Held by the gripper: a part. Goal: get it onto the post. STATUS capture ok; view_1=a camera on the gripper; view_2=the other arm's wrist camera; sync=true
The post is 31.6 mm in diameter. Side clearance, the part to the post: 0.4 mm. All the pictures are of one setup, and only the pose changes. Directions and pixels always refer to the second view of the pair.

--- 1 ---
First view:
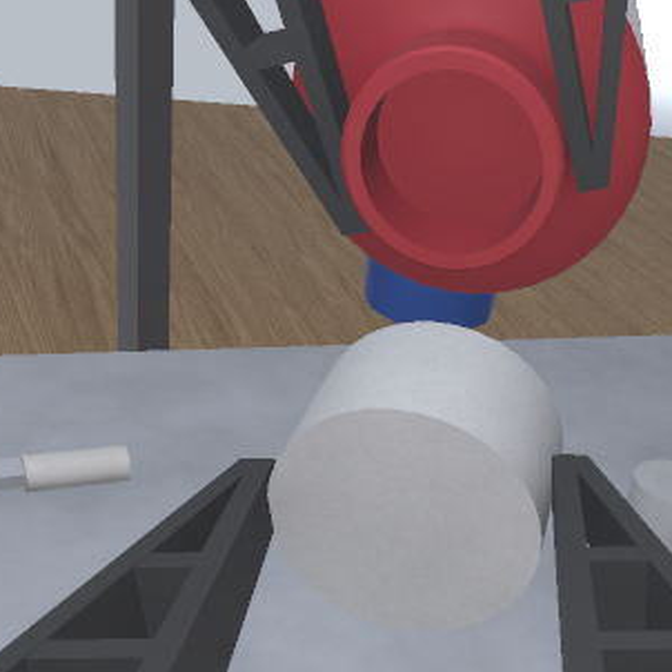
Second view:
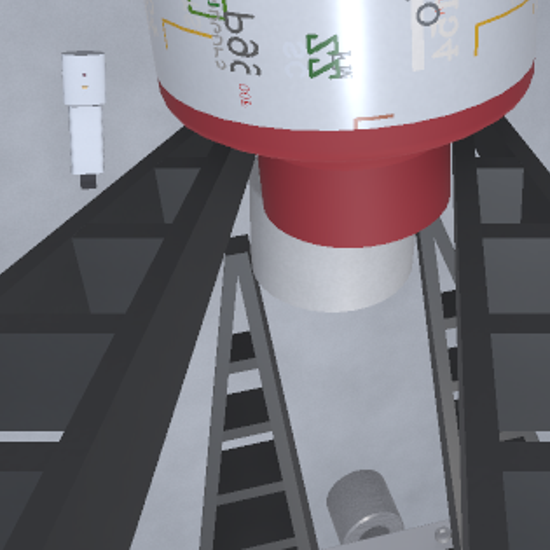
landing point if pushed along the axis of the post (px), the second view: (331, 110)
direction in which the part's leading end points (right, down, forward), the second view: [0.09, -0.87, -0.49]

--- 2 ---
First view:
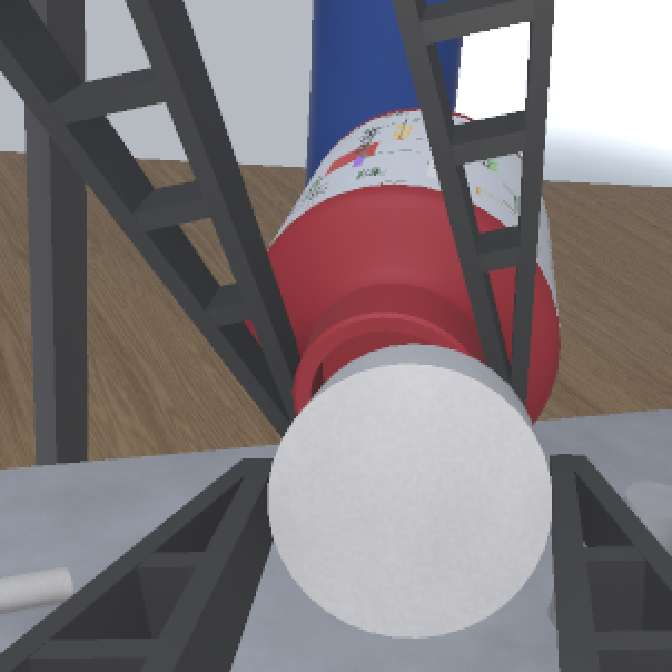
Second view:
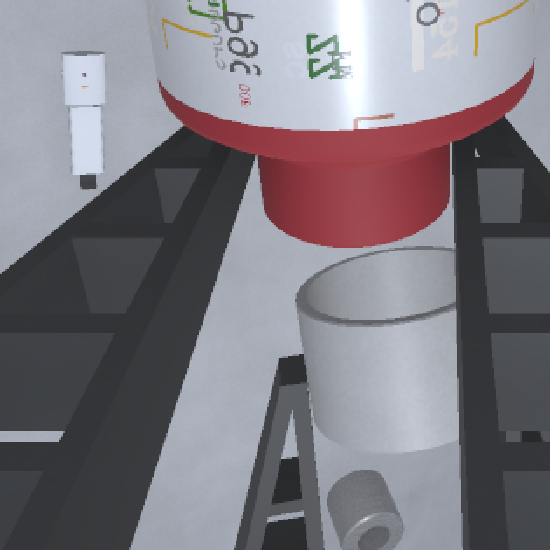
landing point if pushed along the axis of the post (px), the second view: (391, 190)
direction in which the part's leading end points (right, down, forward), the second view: [-0.11, -0.98, -0.19]

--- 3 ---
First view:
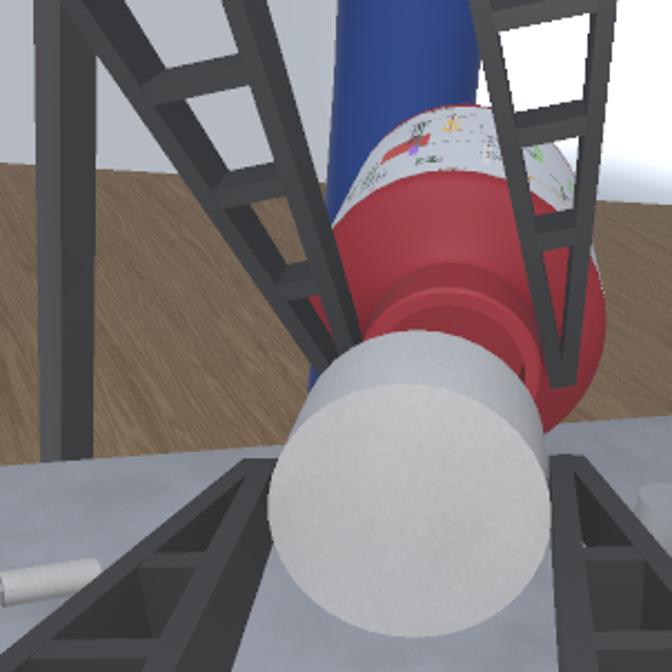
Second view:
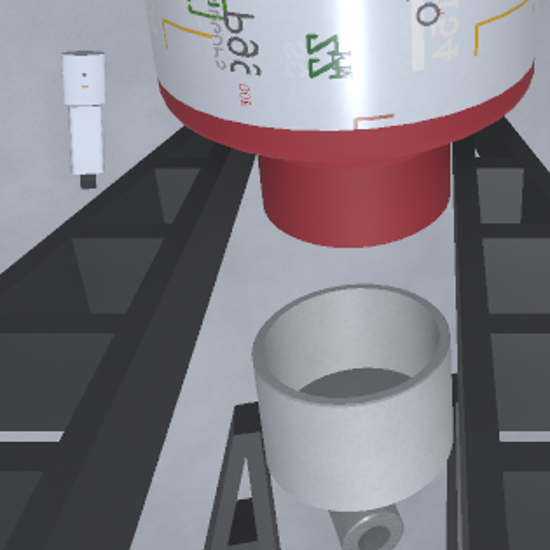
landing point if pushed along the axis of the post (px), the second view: (342, 201)
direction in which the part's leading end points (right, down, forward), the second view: [-0.03, -0.93, -0.38]
